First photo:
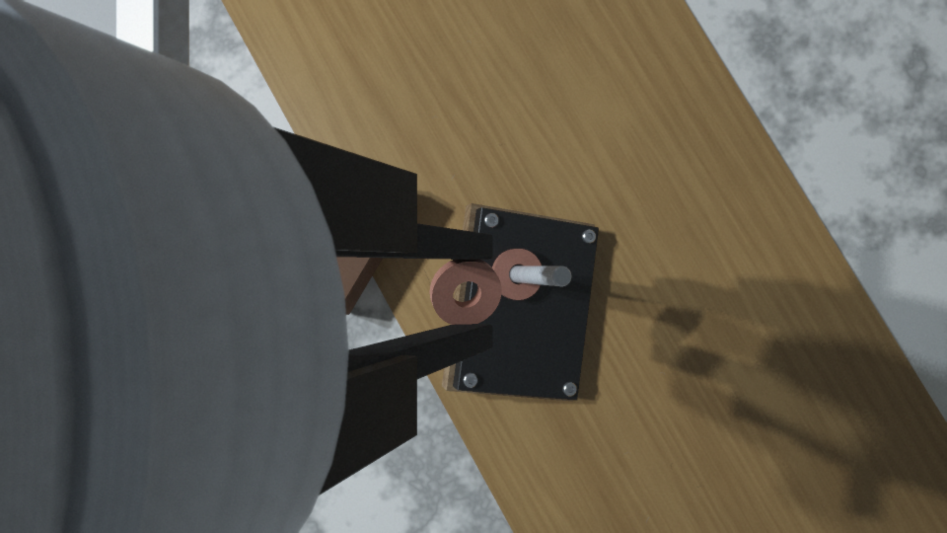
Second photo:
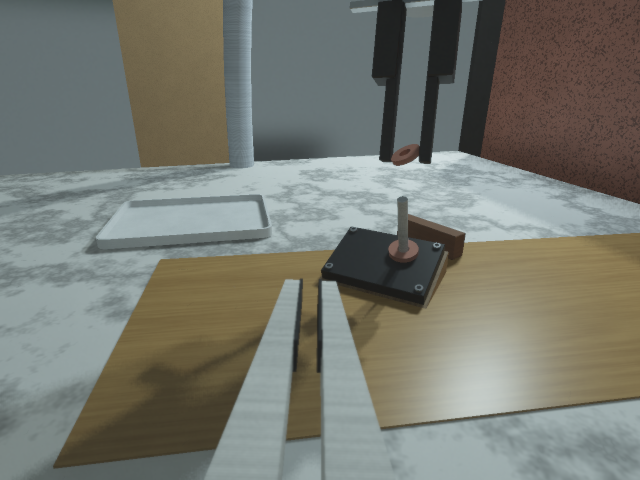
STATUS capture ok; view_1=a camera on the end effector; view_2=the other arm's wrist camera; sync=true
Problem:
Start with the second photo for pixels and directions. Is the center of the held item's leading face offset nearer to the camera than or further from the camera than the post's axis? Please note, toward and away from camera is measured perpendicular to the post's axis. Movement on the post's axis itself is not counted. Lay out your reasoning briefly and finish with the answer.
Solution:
The second photo: leading end at [406, 157], post at [402, 198]
The first photo: leading end at [464, 289], post at [562, 276]
Let g be the gap along the axis, d the offset away from the second photo's camera, and s the offset to the right in the second photo
s ≈ 4.0 mm
In the second photo it looks 33.5 mm out along the axis: 0.83 g + 0.56 d = 33.5
In the first photo it looks -33.8 mm out along the axis: 0.41 g - 0.89 d - 0.21 s = -33.8
Solving: g = 11.7 mm, d = 42.4 mm
Final answer: Further

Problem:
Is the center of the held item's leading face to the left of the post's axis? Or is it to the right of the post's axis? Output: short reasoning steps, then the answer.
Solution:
Leading end at [406, 157], post at [402, 198]
Gap along the axis ≈ 11.6 mm
Pushed straight on, it lands at [407, 169]
Its miss has a component of 5.1 px to the right
Scale that way ≈ 1.28 px/mm
Offset = 5.1 / 1.28 = 4.0 mm
Final answer: Right

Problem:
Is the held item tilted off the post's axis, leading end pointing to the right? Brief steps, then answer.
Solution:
Leading end at [406, 157]
10 mm back along its center line: [402, 146]
If it were straight, that would be at [406, 146]
The difference has a component of 4.7 px to the left
At about 1.27 px/mm, that's 4.7 / 1.27 = 3.7 mm
Its rear end leans asin(3.7 / 10) = 22° that way, so its leading end points to the right
Final answer: Yes
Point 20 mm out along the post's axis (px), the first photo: [586, 277]
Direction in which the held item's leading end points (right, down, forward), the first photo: [-0.24, -0.37, 0.90]
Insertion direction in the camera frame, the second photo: [0.15, 0.77, 0.63]
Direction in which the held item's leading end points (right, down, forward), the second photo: [0.48, 0.75, 0.45]
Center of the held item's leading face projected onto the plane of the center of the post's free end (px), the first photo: [456, 287]

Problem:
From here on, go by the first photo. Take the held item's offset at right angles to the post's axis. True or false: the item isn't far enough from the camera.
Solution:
True

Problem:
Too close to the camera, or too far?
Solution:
Too close.

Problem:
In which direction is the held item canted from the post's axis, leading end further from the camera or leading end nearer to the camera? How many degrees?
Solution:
Nearer, 2 deg
